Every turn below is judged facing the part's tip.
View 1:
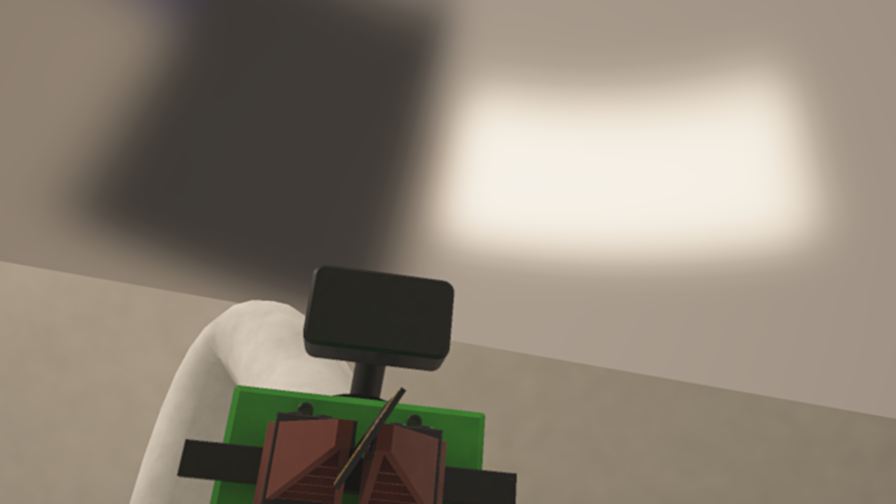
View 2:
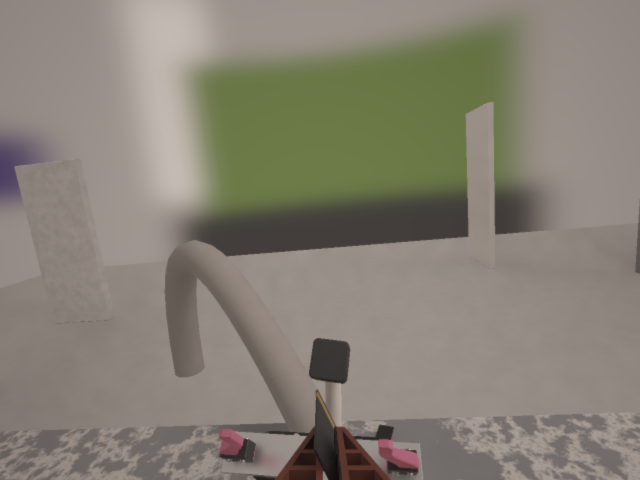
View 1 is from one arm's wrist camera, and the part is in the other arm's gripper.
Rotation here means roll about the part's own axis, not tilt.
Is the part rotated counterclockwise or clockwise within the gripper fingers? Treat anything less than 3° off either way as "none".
Clockwise
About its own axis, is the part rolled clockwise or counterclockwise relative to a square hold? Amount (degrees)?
28° clockwise
